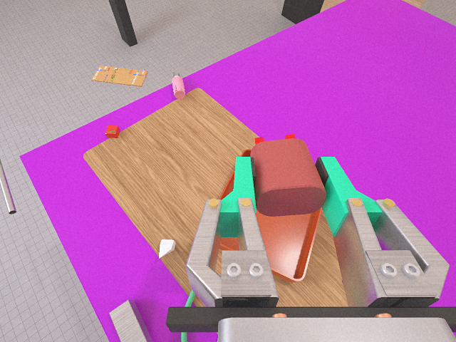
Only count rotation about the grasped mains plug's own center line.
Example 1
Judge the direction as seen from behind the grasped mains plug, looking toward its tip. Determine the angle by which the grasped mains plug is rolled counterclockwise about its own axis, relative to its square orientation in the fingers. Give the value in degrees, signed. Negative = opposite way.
6.9
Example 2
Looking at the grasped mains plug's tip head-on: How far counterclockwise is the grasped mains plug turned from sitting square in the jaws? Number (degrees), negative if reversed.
-6.9
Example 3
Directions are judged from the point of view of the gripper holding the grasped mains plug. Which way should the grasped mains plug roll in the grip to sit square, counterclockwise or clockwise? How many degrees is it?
6.9° clockwise
